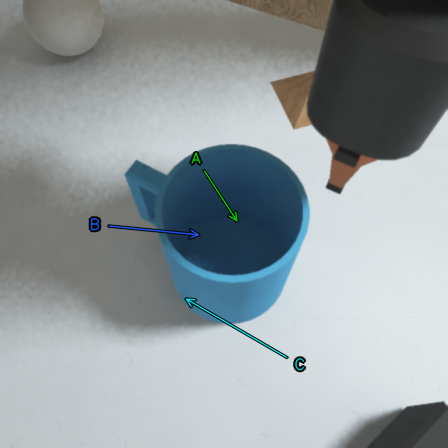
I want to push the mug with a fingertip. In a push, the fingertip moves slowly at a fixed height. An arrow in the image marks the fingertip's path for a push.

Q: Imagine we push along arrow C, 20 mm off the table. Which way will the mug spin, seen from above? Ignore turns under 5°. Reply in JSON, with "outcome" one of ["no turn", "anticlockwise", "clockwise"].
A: {"outcome": "clockwise"}
